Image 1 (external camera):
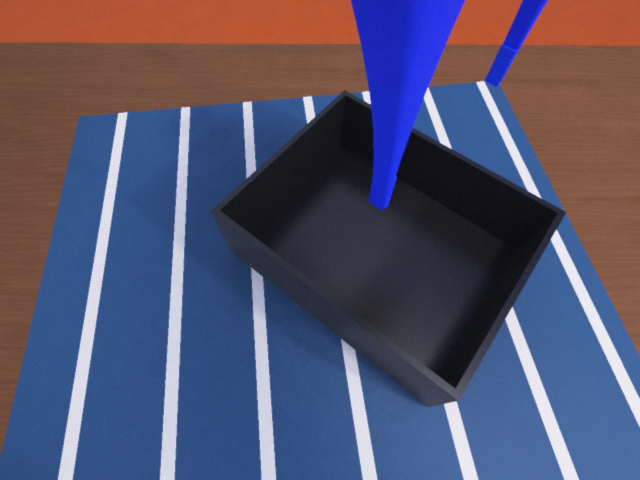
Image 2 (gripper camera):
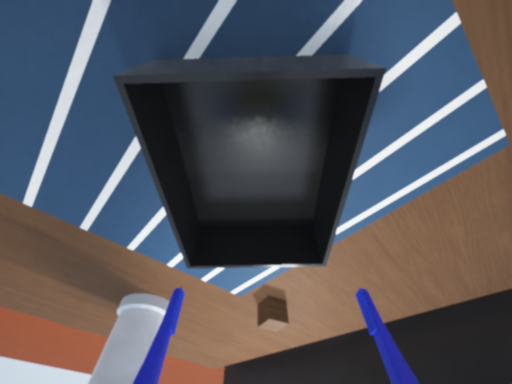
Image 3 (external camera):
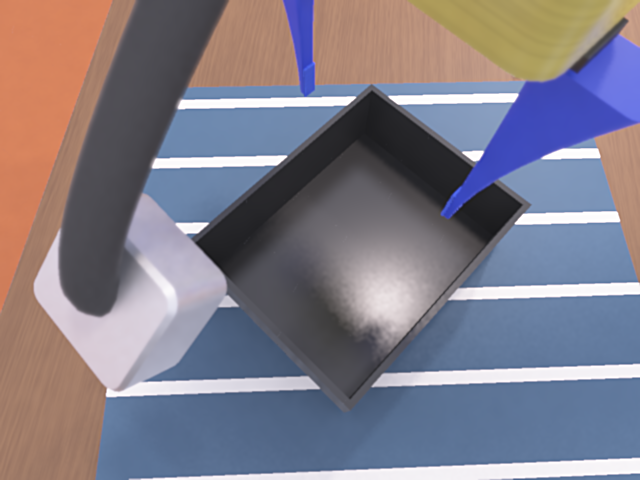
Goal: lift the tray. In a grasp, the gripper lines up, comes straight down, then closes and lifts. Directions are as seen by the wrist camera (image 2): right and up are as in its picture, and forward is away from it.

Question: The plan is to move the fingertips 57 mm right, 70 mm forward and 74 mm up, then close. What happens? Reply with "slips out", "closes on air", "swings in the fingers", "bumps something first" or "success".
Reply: success

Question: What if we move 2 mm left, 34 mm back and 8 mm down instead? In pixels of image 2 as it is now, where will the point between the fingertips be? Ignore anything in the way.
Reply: (271, 348)

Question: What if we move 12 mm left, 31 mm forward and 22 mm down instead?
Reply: (250, 302)

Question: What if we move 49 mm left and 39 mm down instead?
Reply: (182, 360)
